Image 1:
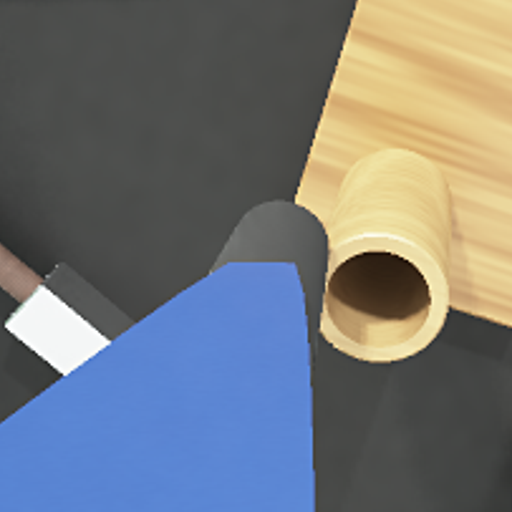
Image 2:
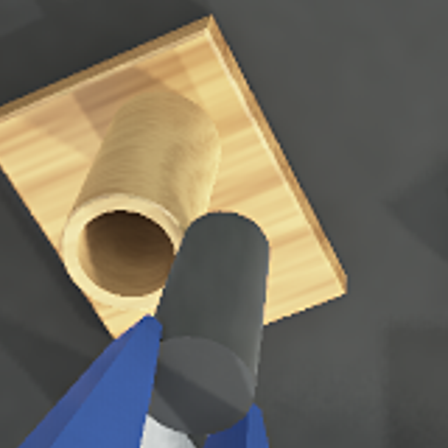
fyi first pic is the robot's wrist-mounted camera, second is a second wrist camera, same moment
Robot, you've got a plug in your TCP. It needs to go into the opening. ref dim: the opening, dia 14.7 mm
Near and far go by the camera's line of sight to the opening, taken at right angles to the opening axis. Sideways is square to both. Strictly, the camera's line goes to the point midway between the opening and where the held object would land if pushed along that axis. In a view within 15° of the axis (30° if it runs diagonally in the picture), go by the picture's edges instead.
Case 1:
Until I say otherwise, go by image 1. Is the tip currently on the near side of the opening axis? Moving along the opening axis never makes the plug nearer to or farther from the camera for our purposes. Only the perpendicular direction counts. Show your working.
Image 1: tip at (281, 246), opening at (378, 300)
Image 2: tip at (226, 250), opening at (126, 254)
Let g be the gap along the axis, d the offset away from image 1's camera, and s the offset to the right in image 1
s ≈ -14.6 mm
In image 1 it looks -4.8 mm out along the axis: 0.41 g + 0.91 d + 0.1 s = -4.8
In image 2 it looks -5.6 mm out along the axis: 0.5 g - 0.57 d + 0.65 s = -5.6
Solving: g = 2.4 mm, d = -4.7 mm
Final answer: yes
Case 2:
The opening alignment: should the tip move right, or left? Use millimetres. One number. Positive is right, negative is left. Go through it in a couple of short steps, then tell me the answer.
Tip at (281, 246), opening at (378, 300)
Gap along the axis ≈ 2.5 mm
Pushed straight in, it lands at (284, 240)
Its miss has a component of 106.8 px left
Scale that way ≈ 7.3 px/mm
Offset = 106.8 / 7.3 = 14.6 mm
Final answer: 14.6
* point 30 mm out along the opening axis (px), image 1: (359, 405)
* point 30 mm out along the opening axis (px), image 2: (88, 363)
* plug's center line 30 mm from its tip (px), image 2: (199, 364)
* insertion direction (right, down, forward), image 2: [-0.03, -0.57, 0.82]
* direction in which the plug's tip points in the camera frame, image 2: [-0.02, -0.59, 0.81]
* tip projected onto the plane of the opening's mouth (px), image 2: (227, 242)
